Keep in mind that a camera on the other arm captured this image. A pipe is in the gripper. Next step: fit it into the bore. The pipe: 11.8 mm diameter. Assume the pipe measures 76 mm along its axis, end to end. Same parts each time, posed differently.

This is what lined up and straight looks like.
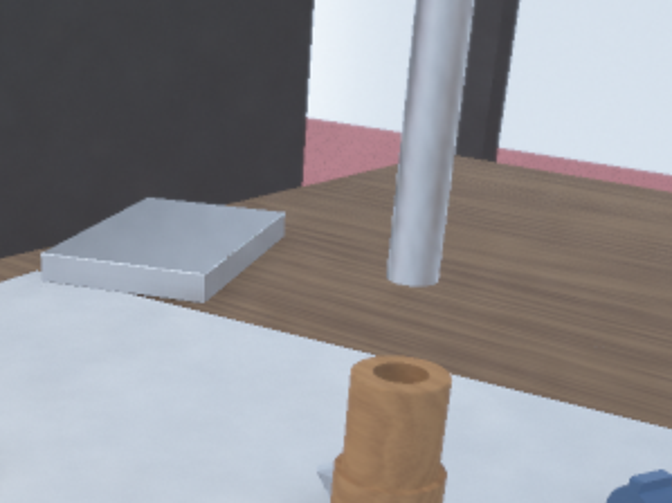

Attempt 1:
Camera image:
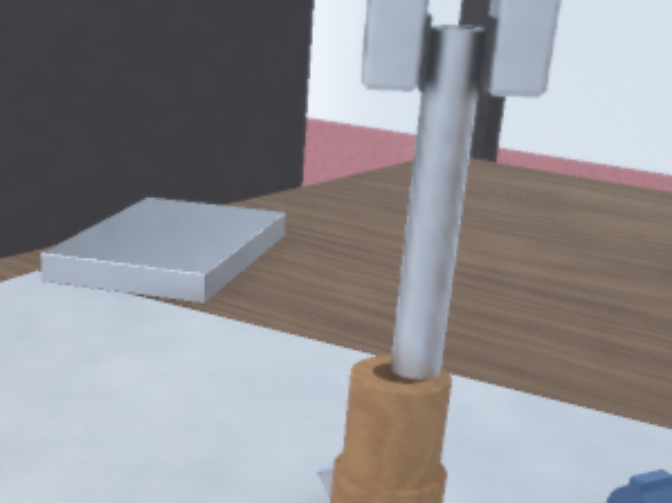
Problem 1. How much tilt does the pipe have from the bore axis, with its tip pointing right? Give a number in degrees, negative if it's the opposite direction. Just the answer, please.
0

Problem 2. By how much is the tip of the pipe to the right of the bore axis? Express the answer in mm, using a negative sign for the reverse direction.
3.2

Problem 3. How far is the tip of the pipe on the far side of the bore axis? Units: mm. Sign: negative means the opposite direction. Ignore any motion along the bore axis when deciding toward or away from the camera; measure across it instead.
0.8

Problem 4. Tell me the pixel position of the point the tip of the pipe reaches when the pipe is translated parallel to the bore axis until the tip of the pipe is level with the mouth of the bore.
(414, 373)

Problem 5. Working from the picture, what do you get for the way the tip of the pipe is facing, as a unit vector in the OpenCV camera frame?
[-0.03, 0.88, 0.47]

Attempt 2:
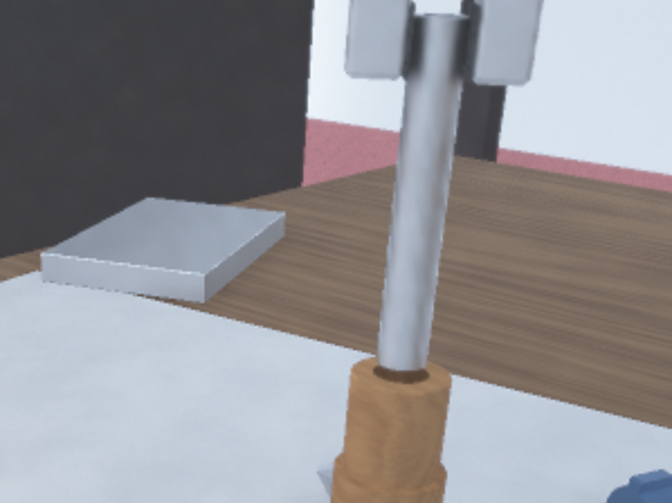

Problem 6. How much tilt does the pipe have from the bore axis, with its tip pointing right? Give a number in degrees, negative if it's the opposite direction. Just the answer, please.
0

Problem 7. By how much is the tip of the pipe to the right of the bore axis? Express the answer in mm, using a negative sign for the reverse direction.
-0.3

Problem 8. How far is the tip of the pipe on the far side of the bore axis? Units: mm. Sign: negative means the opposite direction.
-0.8

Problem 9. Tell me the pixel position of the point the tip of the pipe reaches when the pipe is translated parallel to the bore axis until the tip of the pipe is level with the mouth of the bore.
(399, 373)

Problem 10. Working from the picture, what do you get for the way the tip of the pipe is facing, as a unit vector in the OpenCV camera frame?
[-0.03, 0.88, 0.47]

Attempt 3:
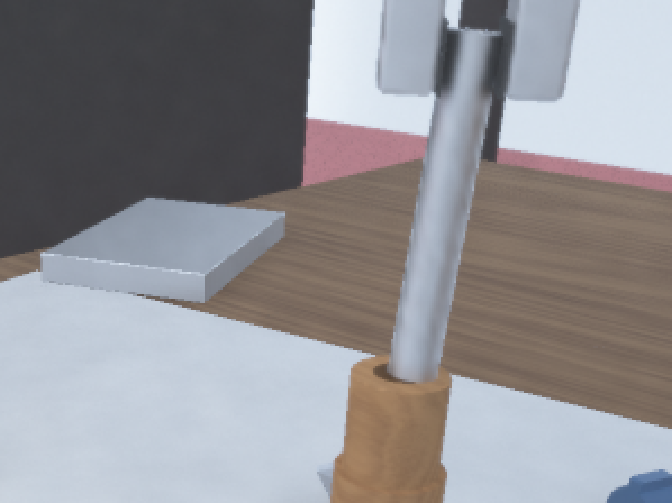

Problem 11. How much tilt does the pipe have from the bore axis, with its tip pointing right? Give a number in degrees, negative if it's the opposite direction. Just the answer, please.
-3

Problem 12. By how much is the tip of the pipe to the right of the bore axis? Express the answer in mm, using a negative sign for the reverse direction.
2.6

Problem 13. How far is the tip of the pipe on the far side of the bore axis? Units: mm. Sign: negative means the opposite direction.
-1.0

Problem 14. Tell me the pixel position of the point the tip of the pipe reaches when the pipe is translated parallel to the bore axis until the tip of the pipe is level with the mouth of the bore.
(411, 375)

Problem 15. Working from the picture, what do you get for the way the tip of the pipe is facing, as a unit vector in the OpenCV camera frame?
[-0.09, 0.89, 0.45]

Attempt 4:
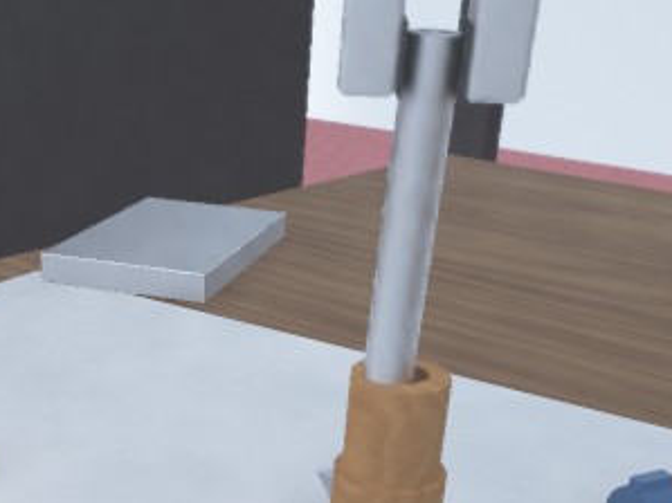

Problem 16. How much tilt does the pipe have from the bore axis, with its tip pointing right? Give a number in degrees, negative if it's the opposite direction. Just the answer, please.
-2

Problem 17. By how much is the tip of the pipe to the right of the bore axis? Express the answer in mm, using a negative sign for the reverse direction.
-3.1

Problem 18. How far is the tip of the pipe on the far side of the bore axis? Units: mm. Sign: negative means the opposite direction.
-3.3

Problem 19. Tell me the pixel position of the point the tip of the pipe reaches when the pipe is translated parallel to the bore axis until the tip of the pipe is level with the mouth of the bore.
(387, 376)

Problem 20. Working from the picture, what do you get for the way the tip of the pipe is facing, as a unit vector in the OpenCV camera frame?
[-0.05, 0.87, 0.48]

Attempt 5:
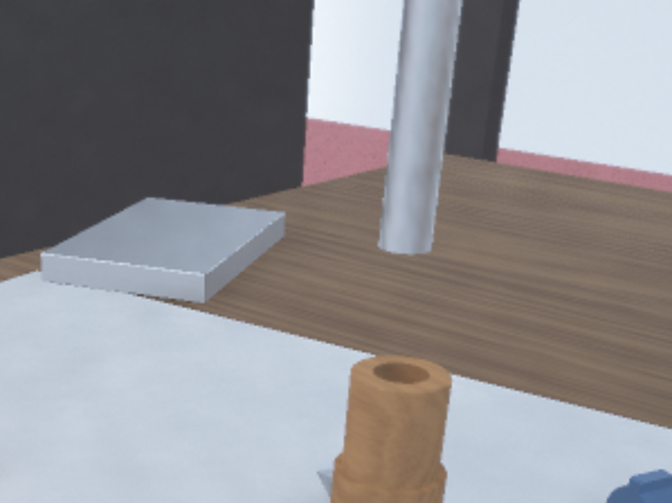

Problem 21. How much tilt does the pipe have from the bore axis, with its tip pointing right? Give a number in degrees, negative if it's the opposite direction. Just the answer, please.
0

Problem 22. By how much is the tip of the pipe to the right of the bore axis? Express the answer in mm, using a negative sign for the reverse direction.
-2.5

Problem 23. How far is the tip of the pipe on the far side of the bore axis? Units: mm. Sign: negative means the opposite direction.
0.6

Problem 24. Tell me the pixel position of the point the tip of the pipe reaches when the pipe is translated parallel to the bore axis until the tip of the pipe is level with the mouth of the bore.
(391, 371)

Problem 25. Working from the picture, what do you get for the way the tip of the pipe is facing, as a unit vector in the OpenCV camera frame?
[-0.03, 0.88, 0.47]

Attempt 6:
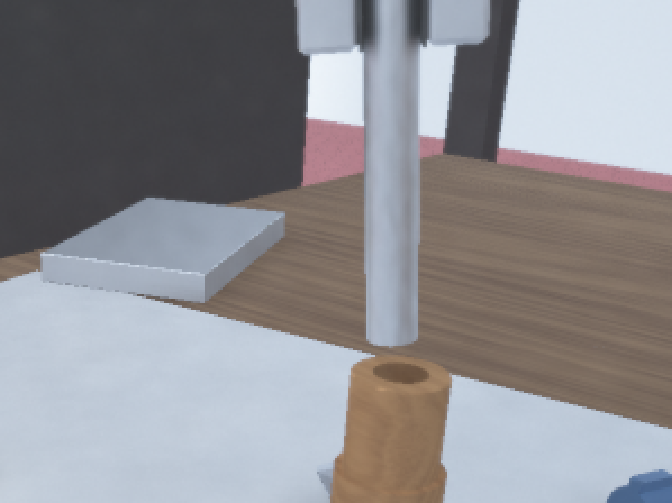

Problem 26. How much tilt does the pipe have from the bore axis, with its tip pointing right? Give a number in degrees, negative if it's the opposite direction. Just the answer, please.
6

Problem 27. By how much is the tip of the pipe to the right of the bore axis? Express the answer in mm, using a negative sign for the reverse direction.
-3.0

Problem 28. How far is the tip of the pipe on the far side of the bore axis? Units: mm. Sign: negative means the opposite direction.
-2.8

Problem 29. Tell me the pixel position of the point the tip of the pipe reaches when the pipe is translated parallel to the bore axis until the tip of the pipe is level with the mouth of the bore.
(387, 375)

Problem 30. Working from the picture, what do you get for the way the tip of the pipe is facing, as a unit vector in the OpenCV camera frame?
[0.08, 0.88, 0.46]

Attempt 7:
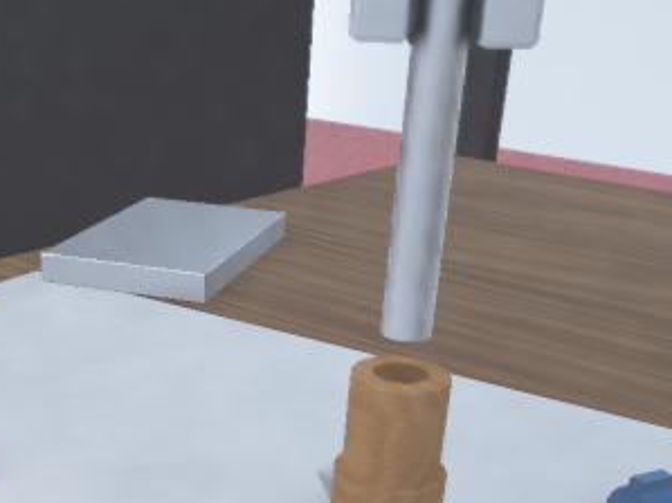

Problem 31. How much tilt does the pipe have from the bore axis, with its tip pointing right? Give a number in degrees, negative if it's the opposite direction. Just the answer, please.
0

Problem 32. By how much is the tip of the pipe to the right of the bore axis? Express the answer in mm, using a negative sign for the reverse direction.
0.0

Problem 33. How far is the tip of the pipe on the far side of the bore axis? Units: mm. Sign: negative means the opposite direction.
0.0

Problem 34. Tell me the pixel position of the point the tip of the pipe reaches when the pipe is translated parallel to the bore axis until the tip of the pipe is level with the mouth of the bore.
(401, 372)

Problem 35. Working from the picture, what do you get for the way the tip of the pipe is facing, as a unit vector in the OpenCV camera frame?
[-0.03, 0.88, 0.47]
